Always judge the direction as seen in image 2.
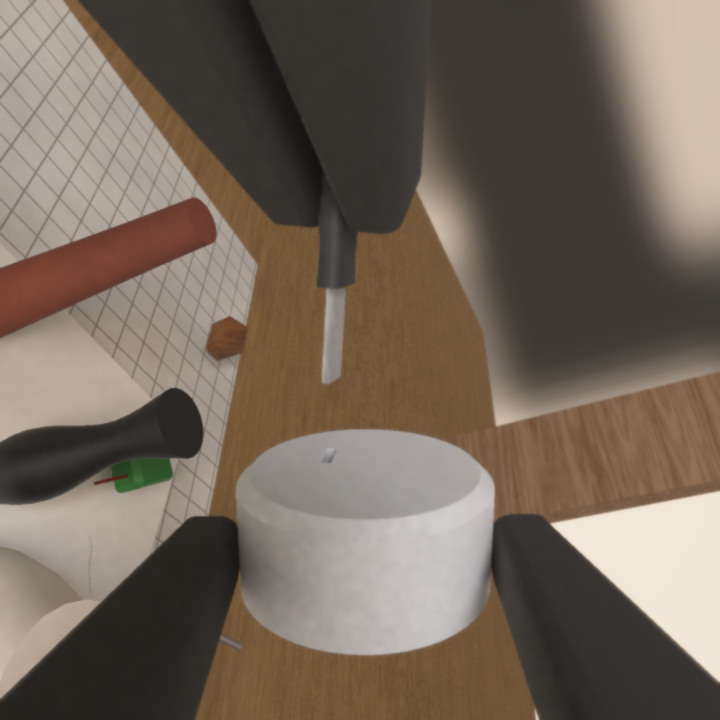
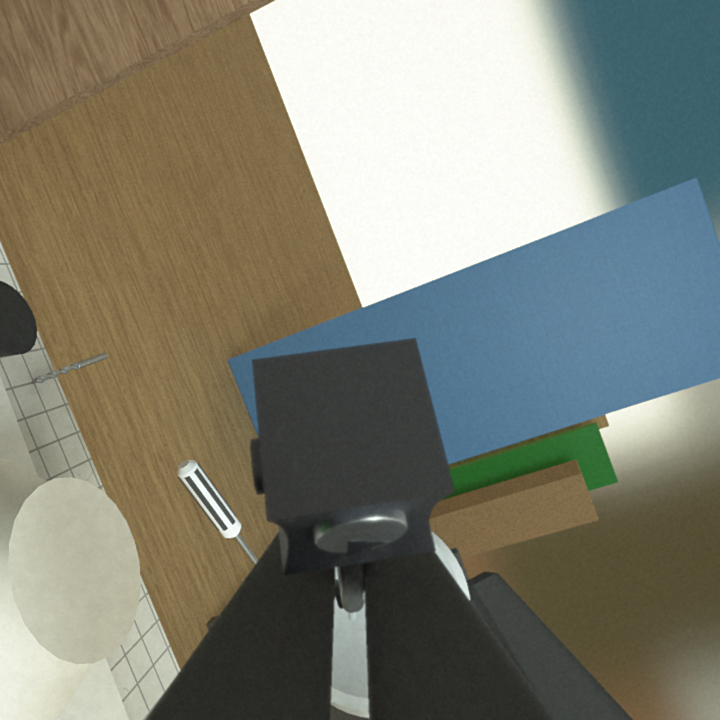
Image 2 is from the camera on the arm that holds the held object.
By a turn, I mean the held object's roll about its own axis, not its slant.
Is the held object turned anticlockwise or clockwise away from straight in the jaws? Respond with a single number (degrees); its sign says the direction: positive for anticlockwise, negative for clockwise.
+9

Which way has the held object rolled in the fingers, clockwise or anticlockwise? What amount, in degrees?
Anticlockwise, 9 degrees
